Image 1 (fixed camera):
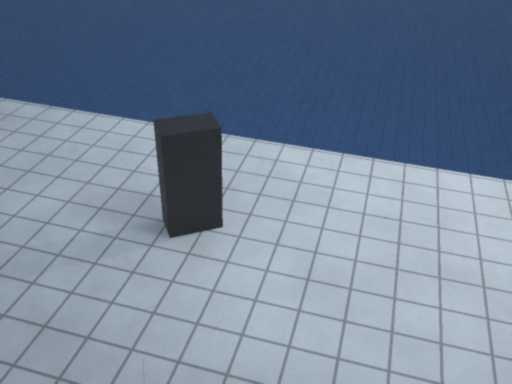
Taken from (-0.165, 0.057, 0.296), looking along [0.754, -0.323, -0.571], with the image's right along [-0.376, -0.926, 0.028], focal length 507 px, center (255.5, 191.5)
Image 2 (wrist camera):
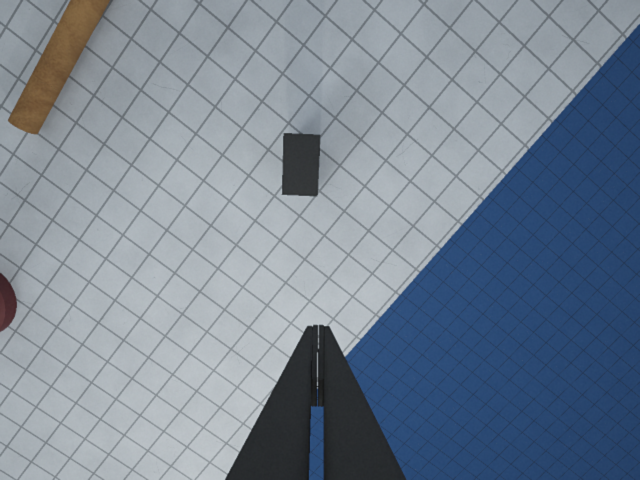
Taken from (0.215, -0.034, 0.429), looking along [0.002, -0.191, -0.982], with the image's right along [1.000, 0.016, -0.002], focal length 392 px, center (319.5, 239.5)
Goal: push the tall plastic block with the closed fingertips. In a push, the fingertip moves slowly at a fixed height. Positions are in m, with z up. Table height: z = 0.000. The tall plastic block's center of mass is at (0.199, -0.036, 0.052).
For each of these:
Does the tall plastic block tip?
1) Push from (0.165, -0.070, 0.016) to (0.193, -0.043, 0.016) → No.
